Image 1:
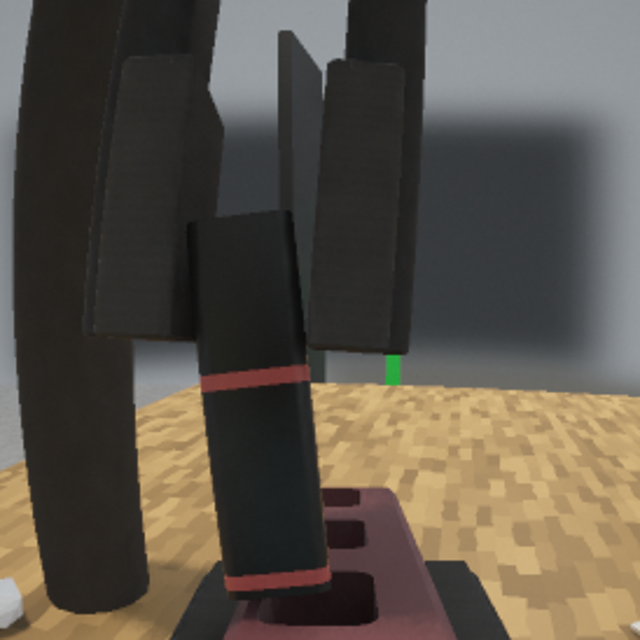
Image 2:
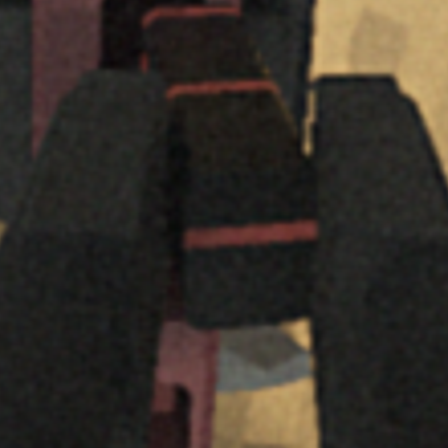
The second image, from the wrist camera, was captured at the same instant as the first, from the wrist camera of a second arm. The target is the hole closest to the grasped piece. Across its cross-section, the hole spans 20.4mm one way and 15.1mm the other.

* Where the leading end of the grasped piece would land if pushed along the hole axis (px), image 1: (282, 595)
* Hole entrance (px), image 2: (154, 60)
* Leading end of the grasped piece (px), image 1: (281, 574)
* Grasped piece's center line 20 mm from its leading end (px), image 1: (264, 425)
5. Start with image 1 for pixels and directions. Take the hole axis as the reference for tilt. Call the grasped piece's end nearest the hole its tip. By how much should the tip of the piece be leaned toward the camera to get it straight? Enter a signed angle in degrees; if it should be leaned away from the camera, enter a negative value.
-2°
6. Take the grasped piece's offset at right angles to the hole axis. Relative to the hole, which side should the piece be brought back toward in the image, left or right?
Right
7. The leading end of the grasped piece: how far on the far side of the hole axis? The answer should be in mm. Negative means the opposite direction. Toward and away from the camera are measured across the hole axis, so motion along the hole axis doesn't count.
0.3
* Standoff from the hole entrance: 2.9 mm
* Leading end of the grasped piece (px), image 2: (192, 69)
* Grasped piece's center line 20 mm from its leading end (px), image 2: (213, 136)
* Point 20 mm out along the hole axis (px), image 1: (318, 447)
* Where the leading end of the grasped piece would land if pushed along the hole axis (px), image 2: (191, 61)
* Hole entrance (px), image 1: (319, 595)
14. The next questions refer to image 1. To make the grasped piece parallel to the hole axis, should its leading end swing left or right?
Left
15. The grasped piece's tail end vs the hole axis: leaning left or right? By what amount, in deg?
5° left
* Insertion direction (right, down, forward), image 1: [0.01, 0.99, 0.13]
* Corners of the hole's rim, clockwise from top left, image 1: (271, 571), (372, 571), (380, 625), (253, 624)
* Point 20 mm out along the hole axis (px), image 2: (154, 122)
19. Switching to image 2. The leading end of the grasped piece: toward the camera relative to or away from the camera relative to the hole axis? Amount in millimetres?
0.4 mm away
